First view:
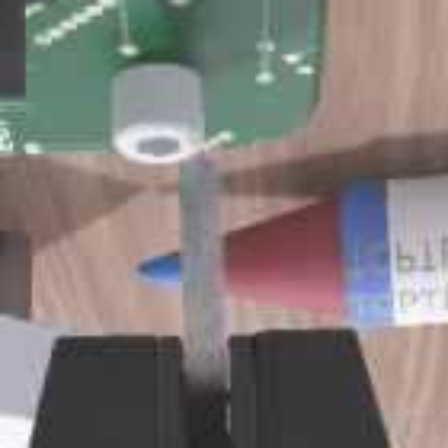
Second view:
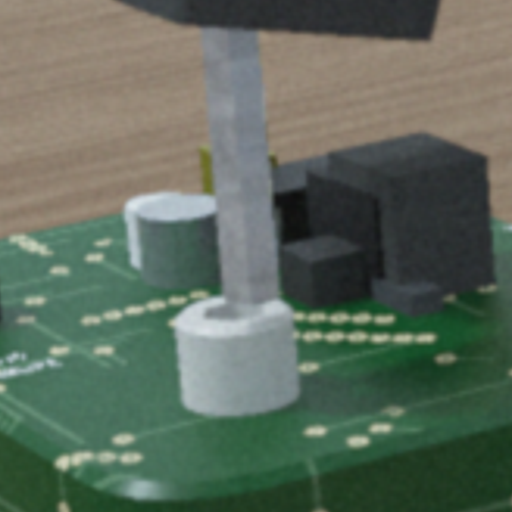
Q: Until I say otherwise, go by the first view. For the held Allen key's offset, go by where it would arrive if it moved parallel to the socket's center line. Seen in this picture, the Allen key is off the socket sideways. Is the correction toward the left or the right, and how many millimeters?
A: Toward the left, 3.2 mm
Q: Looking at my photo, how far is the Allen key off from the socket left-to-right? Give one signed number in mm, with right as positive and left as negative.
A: +3.2 mm
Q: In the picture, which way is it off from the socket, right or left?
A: right
